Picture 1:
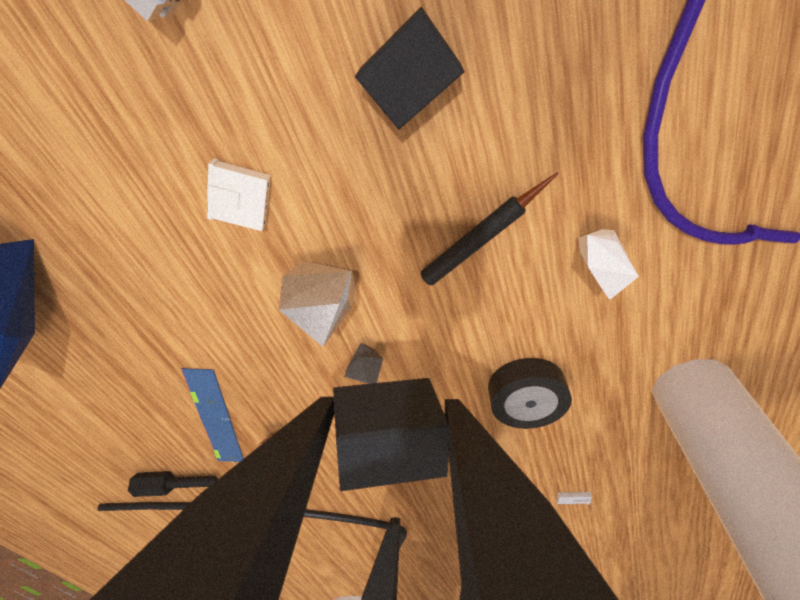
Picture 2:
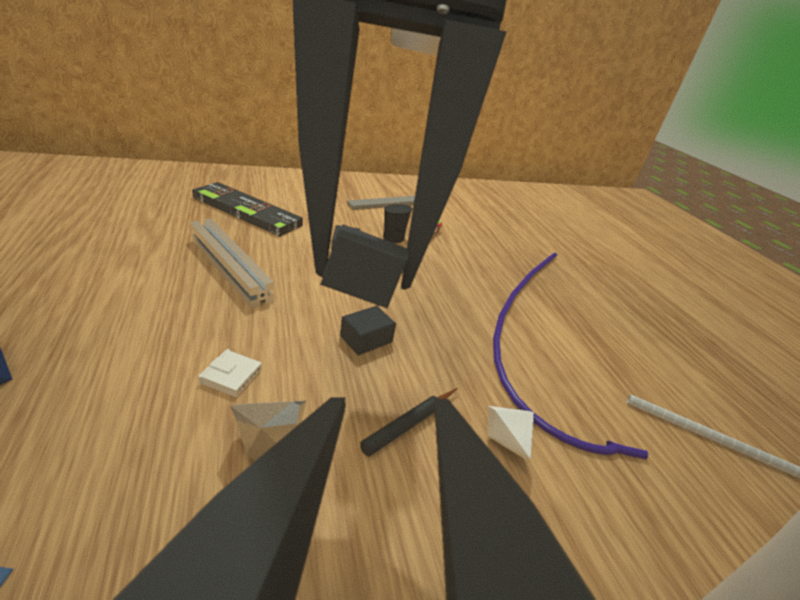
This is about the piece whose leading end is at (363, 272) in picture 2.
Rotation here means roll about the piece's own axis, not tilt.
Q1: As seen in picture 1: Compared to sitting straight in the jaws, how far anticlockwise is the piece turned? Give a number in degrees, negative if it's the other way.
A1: 12
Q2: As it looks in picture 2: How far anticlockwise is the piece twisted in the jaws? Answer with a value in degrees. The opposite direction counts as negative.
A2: -12
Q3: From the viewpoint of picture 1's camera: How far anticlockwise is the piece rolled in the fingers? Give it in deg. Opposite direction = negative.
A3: 12
